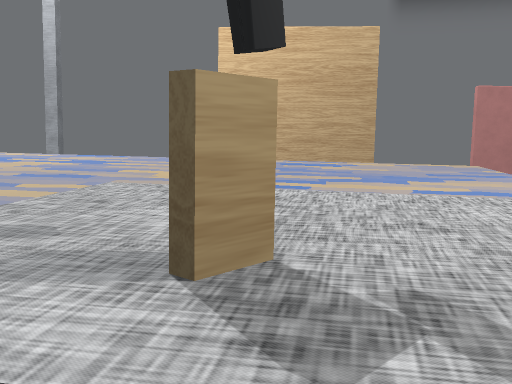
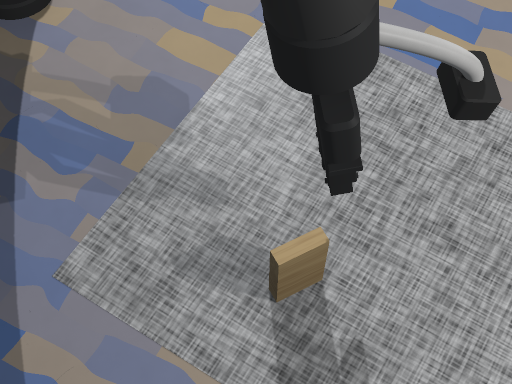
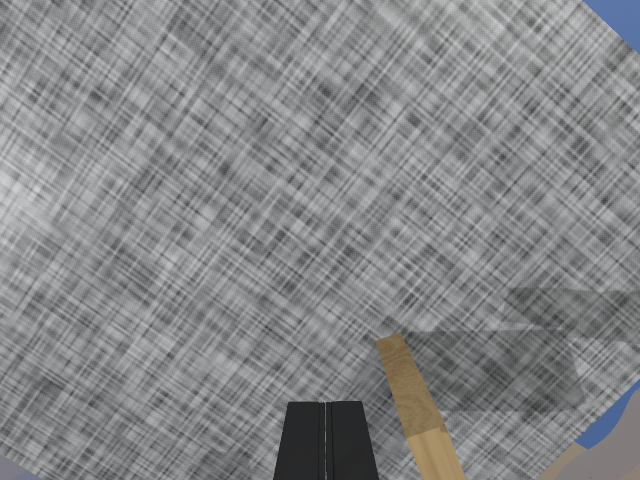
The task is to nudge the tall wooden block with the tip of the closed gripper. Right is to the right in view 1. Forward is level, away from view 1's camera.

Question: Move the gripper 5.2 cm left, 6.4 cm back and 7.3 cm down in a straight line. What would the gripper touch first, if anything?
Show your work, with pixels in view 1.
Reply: Path of the gripper's tip: (259, 50) to (128, 207)
Height above the table: 9.8 cm to 2.5 cm
After 8.0 cm, a finger hits the tall wooden block at (195, 74).
Answer: The tall wooden block
